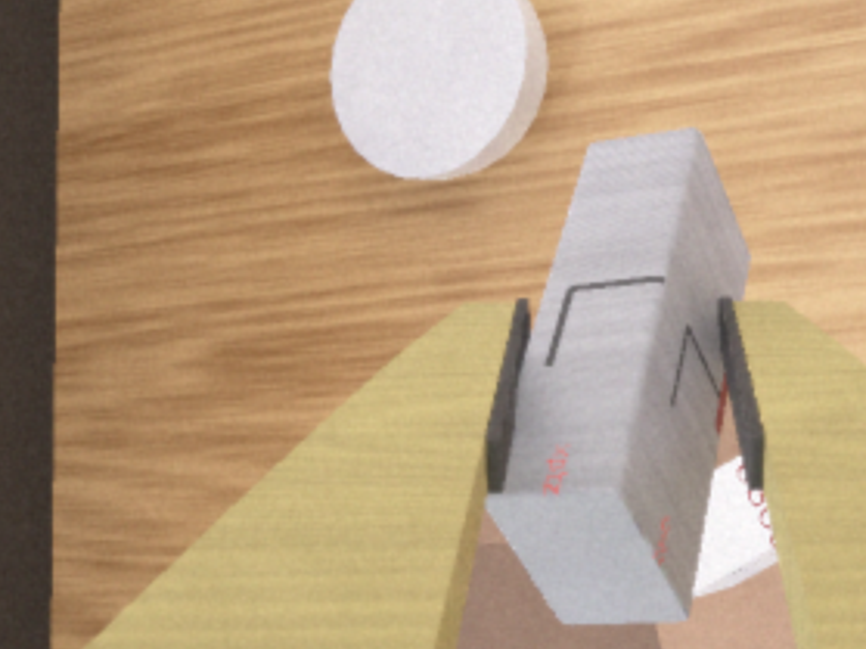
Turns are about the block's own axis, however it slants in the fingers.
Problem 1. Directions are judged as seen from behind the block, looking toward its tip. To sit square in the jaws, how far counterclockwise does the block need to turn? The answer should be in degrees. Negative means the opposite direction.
-19.4
